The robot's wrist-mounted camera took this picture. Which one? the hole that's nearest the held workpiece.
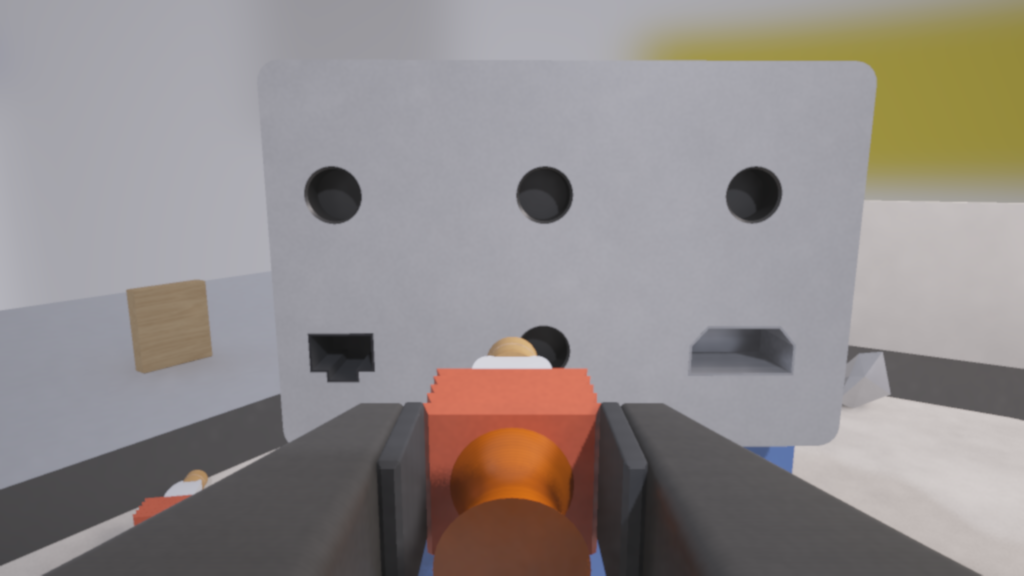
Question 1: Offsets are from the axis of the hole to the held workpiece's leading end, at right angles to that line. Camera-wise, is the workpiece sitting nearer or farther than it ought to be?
nearer
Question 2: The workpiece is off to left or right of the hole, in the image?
Left
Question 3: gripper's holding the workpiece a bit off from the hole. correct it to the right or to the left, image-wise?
to the right
